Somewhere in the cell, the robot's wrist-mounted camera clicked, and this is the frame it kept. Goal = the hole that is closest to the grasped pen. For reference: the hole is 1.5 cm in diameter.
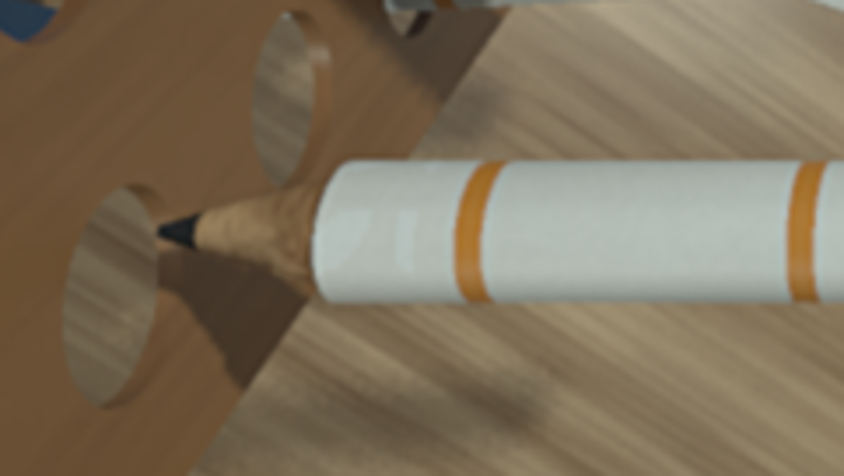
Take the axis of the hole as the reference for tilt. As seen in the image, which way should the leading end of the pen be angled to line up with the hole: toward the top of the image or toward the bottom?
bottom

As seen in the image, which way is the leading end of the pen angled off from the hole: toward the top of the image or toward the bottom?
top

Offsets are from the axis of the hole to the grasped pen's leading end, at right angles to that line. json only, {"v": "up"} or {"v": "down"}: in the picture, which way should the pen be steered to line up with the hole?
{"v": "down"}

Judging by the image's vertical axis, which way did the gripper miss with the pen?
Up

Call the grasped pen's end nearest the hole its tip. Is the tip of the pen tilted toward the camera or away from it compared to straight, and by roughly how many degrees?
Away from the camera, 2°

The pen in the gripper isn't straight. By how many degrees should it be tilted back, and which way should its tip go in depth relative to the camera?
2°, tip toward the camera
